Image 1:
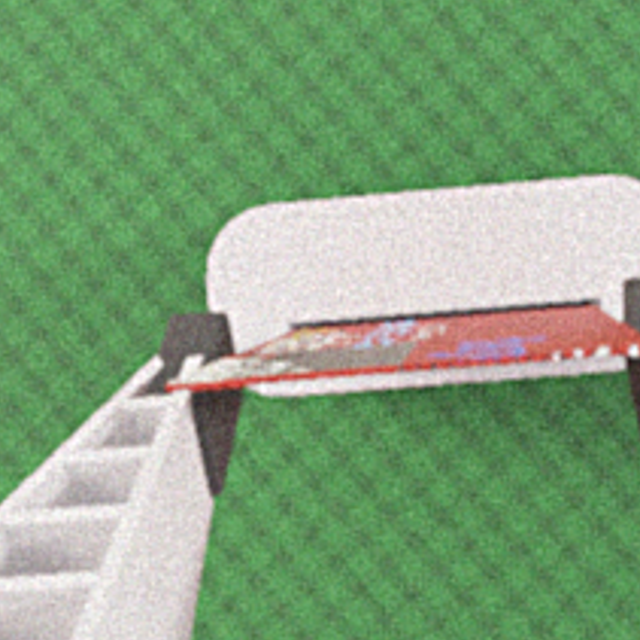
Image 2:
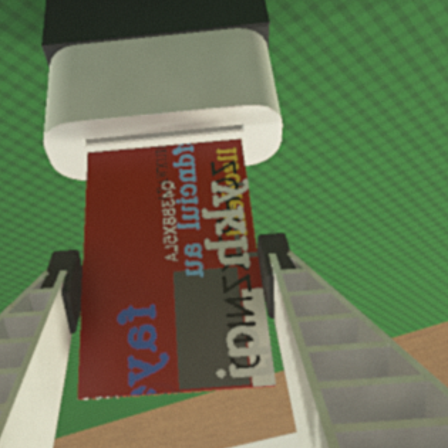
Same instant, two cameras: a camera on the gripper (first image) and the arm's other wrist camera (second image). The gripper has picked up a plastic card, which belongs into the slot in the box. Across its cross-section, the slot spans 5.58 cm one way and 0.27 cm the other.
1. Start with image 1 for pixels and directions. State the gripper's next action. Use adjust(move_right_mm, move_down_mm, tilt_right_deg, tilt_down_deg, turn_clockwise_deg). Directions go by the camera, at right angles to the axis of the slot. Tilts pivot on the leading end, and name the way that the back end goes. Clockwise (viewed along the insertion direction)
adjust(0.0, -0.1, 0, 0, 0)
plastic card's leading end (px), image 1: (443, 321)
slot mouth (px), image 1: (444, 318)
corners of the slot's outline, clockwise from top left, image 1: (287, 323), (601, 298), (602, 313), (289, 338)
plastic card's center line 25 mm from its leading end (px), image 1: (436, 330)
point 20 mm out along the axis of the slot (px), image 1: (438, 326)
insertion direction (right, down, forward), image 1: [0.06, 0.01, 1.00]
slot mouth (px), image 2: (163, 135)
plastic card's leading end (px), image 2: (164, 145)
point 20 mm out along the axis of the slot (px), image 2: (166, 181)
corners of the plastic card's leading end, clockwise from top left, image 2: (91, 151), (237, 138), (237, 139), (91, 152)
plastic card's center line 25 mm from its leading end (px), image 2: (167, 205)
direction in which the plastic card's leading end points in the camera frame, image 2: [-0.04, -0.84, 0.55]
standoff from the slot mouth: 4.7 mm
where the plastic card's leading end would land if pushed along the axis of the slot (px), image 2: (163, 135)
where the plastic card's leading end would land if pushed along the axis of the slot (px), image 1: (444, 319)

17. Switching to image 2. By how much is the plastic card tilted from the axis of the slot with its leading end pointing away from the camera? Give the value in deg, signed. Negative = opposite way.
0
